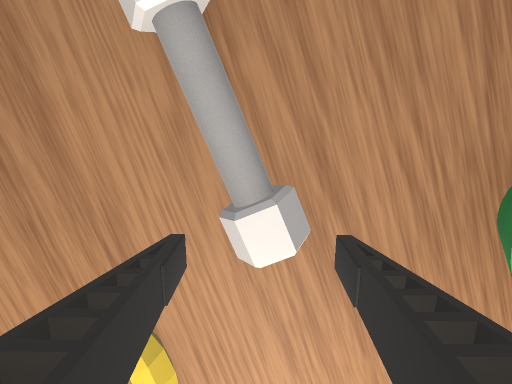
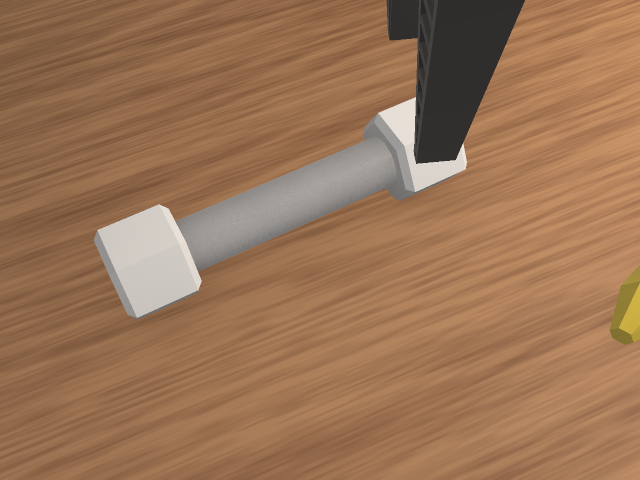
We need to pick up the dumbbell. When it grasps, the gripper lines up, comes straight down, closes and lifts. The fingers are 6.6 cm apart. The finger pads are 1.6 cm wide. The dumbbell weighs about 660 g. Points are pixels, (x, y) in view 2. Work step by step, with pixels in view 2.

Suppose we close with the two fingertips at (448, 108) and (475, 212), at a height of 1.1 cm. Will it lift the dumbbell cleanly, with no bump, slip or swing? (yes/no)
Way in: clear.
The fingers overlap it by 2.9 cm from their tips.
They meet a corner or a slope.
That's too steep for friction to hold.
Answer: no
